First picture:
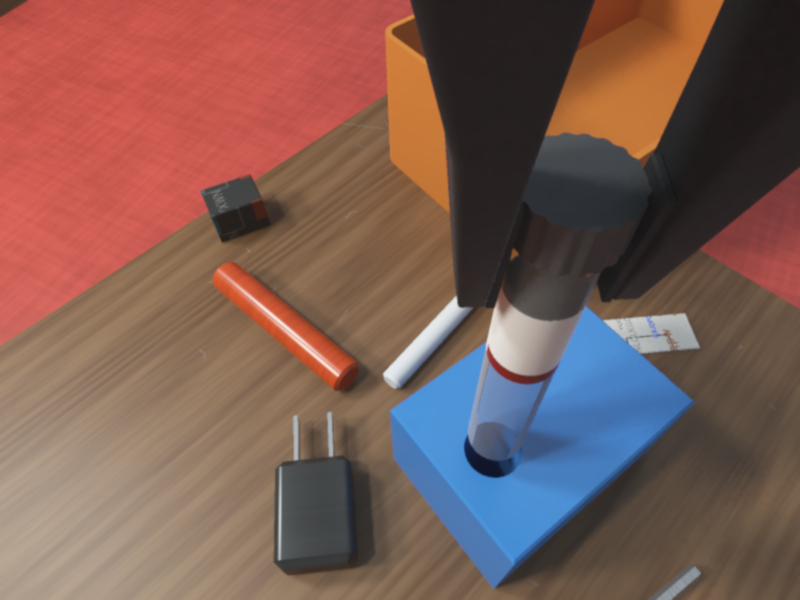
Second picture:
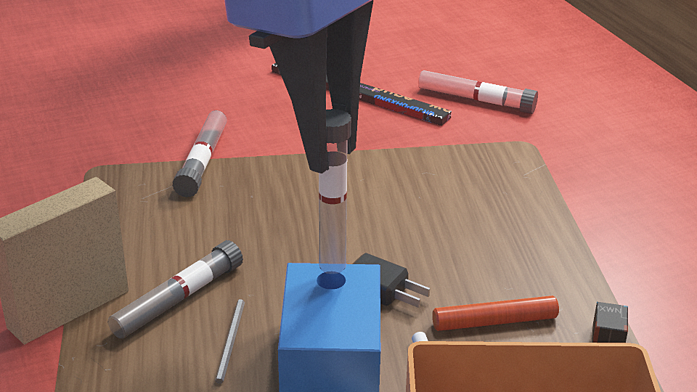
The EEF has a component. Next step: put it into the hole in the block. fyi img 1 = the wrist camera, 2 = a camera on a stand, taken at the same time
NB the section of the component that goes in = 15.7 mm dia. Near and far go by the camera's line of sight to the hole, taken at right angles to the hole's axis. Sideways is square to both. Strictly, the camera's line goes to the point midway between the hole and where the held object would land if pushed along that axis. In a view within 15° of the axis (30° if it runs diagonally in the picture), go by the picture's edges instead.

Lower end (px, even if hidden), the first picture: (495, 434)
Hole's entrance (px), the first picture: (492, 449)
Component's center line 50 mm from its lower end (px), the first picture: (523, 350)
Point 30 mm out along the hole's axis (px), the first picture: (506, 409)
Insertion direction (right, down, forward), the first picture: [0.02, 0.55, 0.83]
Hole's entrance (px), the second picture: (331, 280)
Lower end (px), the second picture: (332, 266)
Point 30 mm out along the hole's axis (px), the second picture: (331, 239)
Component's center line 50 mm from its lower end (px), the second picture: (332, 195)
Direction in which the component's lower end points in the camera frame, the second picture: [-0.01, 0.83, 0.56]
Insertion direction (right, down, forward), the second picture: [-0.01, 0.83, 0.56]
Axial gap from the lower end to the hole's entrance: 1.01 cm
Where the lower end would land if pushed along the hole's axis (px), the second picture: (332, 280)
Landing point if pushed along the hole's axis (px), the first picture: (491, 446)
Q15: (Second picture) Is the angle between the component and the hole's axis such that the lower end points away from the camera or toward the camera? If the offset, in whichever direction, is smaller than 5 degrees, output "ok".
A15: ok
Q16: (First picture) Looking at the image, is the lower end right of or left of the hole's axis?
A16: Left
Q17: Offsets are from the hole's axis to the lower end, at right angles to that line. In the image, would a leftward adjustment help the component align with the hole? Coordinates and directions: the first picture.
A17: No
